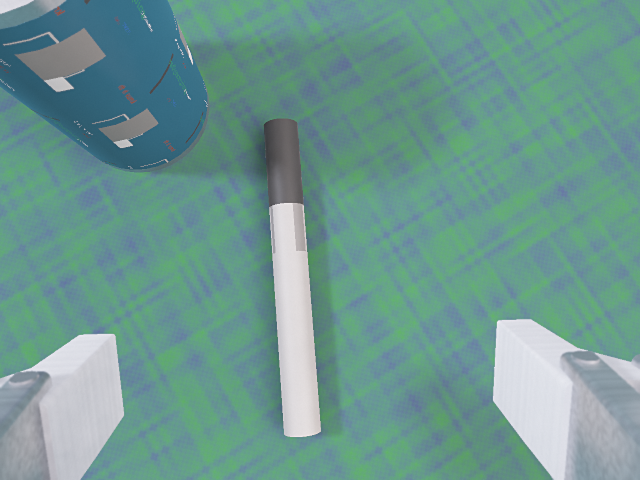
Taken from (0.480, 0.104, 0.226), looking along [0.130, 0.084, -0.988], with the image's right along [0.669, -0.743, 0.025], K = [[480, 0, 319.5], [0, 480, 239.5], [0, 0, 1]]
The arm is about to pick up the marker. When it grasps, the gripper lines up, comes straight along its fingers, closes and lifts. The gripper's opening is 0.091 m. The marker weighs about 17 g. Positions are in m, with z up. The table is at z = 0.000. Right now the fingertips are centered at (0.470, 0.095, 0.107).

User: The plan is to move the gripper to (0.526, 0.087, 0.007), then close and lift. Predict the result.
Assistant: A finger hits the marker on the way in.

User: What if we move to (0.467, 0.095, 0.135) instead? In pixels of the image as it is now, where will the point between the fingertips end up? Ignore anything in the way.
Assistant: (299, 398)

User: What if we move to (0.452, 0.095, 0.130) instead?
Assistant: (243, 458)

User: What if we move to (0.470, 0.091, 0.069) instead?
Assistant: (318, 364)

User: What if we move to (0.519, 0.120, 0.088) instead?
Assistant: (355, 179)

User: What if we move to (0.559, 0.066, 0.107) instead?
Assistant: (618, 183)

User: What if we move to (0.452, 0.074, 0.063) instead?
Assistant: (318, 440)

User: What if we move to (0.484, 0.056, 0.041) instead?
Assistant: (409, 392)

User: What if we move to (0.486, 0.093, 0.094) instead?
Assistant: (352, 324)
